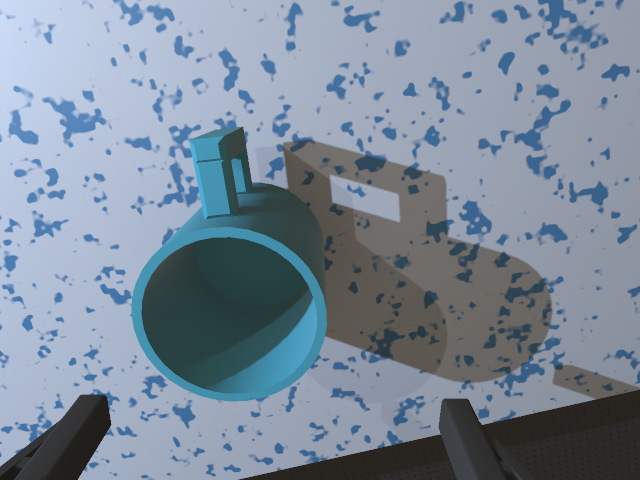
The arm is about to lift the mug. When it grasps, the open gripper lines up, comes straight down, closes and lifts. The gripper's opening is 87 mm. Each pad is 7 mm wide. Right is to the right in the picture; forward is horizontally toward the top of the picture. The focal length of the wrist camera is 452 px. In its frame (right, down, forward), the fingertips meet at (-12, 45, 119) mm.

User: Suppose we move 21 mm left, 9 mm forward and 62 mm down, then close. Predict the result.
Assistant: It's held firmly, and lifts cleanly.

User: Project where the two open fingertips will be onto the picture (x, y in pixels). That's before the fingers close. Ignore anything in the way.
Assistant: (121, 282) and (346, 285)

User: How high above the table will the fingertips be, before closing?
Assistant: 56 mm
